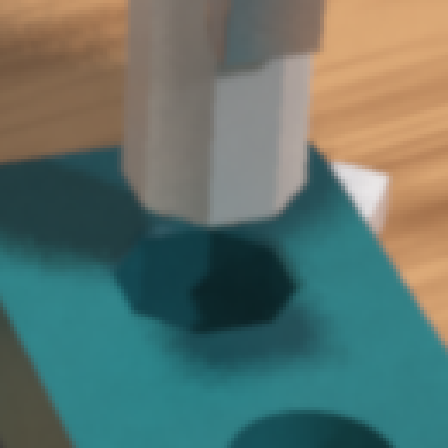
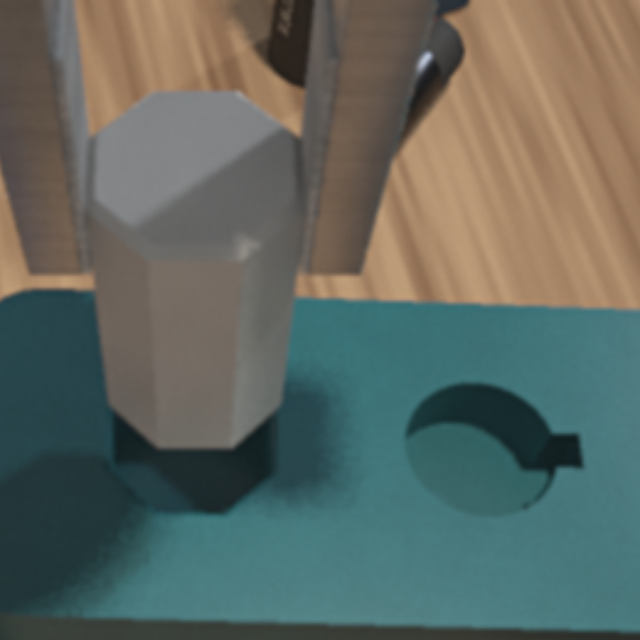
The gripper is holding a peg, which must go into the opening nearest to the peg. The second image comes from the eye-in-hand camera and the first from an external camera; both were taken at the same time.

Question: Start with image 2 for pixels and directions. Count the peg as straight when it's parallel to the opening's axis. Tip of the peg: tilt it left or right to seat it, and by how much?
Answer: Left by 3°
